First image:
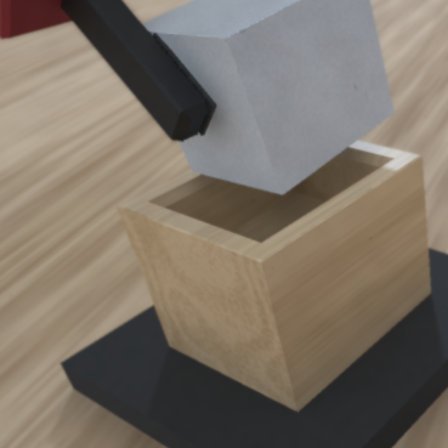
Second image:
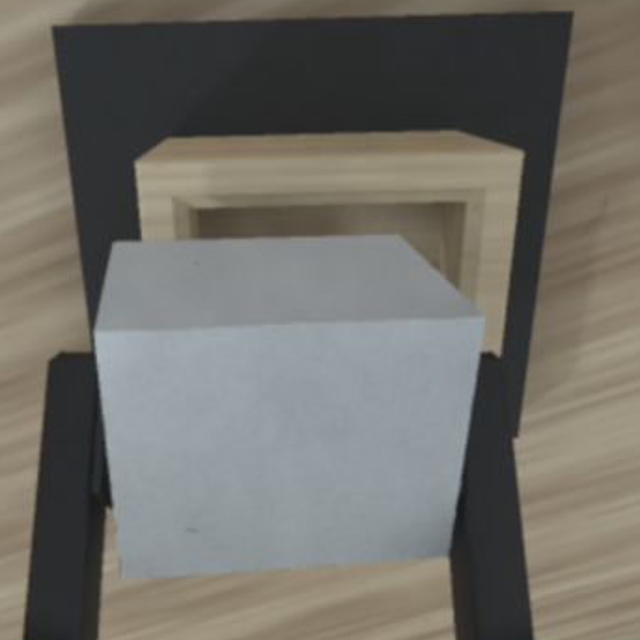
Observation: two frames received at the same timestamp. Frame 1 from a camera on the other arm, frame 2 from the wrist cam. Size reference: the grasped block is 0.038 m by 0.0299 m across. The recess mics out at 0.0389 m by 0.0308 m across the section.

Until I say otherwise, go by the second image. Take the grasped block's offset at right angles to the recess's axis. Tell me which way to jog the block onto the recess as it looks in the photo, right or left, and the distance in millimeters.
Right, 10.3 millimeters
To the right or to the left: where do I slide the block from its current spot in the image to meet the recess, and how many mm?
To the right, 10.3 mm
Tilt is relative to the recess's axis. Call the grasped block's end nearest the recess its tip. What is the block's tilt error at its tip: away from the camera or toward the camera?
The tip is off by 5° toward the camera.
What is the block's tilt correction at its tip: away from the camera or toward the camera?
The tip needs 5° away from the camera.
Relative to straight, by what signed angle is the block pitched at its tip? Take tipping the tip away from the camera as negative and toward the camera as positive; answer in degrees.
+5°
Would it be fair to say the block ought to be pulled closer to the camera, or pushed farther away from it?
pulled
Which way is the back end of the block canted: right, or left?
It's canted right.
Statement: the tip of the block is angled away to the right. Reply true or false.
false
